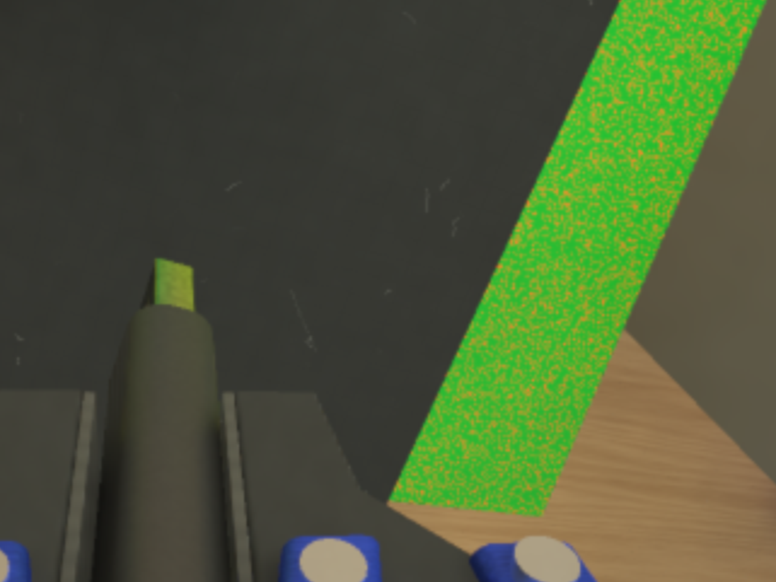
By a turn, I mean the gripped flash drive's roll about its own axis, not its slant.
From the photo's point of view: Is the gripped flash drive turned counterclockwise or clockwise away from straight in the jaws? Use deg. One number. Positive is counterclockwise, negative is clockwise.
-15
